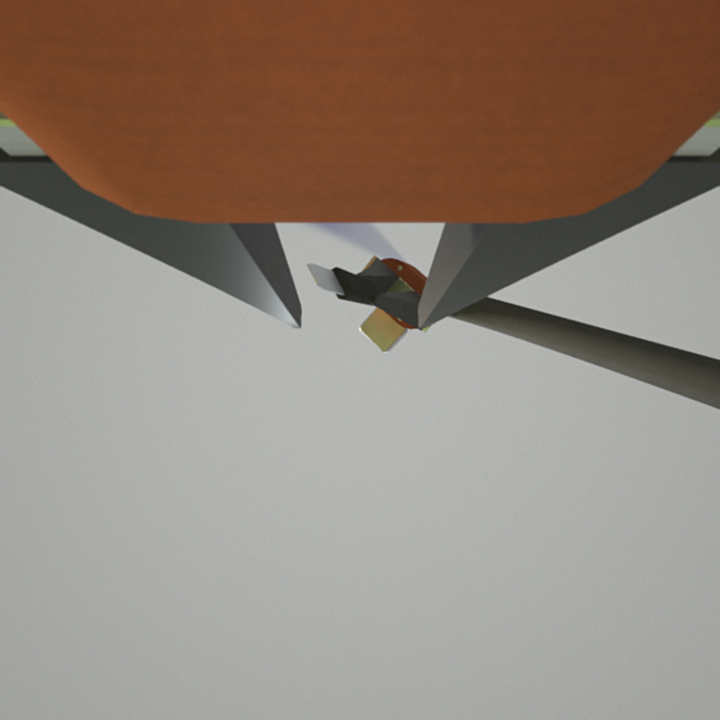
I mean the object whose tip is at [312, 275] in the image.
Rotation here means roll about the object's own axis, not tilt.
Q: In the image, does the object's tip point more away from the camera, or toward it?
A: toward
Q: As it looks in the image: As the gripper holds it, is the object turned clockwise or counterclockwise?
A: clockwise
